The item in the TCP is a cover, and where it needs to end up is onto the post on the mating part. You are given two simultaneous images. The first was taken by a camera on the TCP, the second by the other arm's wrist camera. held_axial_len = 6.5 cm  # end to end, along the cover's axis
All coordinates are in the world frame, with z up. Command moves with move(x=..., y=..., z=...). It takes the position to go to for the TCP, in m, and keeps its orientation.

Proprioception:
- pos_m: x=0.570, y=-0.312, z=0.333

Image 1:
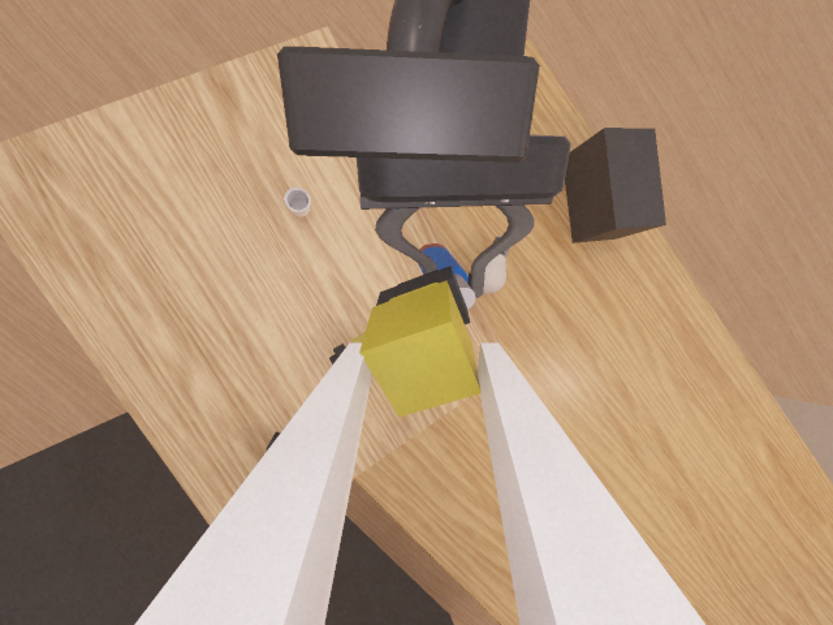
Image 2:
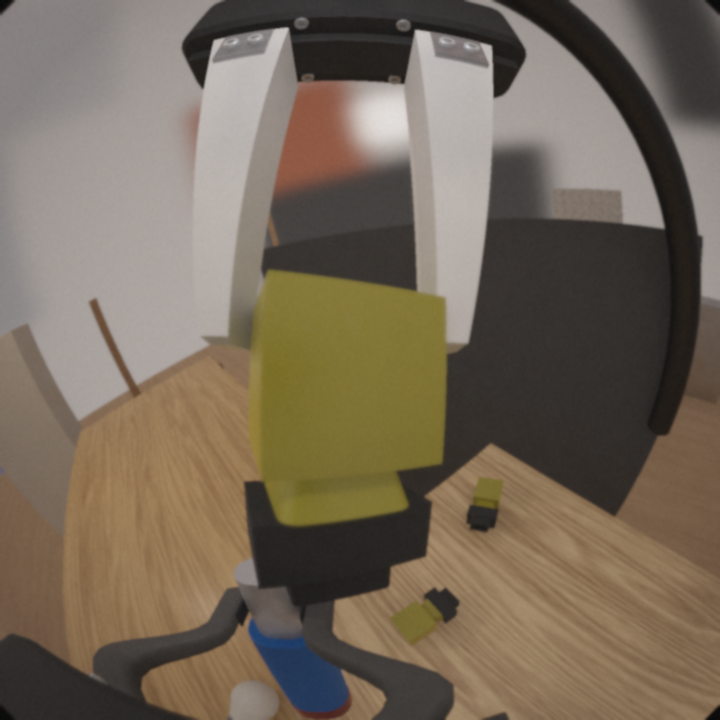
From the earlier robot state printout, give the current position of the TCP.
x=0.570, y=-0.312, z=0.333
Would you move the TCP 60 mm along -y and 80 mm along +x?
move(x=0.650, y=-0.372, z=0.333)
